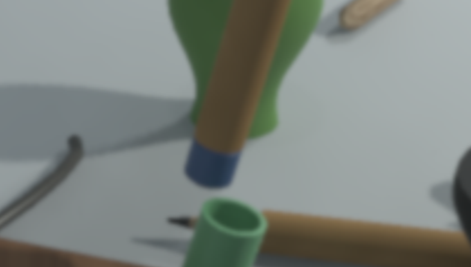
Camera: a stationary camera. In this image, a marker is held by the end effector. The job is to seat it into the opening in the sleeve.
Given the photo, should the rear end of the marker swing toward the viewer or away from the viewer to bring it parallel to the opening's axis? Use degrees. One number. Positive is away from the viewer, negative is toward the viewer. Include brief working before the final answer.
If it were straight, the marker would be seen about 61° from end-on
It's seen about 61° from end-on
Its rear end leans 61 - 61 = 0°
So: 0
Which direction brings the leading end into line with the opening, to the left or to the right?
Right
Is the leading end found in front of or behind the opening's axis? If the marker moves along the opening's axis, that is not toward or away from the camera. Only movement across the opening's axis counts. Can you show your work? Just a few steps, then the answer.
Leading end at (207, 178), opening at (234, 216)
Gap along the axis ≈ 2.1 mm
Pushed straight in, it lands at (204, 184)
Its miss has a component of 20.6 px away from the viewer
Scale that way ≈ 1.95 px/mm
Offset = 20.6 / 1.95 = 10.6 mm
So: Behind
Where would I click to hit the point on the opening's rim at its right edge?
(260, 225)
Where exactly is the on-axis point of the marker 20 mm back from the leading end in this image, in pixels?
(227, 112)
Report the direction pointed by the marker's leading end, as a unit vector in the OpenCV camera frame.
[-0.16, 0.82, 0.54]
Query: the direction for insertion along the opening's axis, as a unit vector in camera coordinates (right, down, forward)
[-0.18, 0.82, 0.55]
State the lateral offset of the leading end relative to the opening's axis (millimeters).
14.3
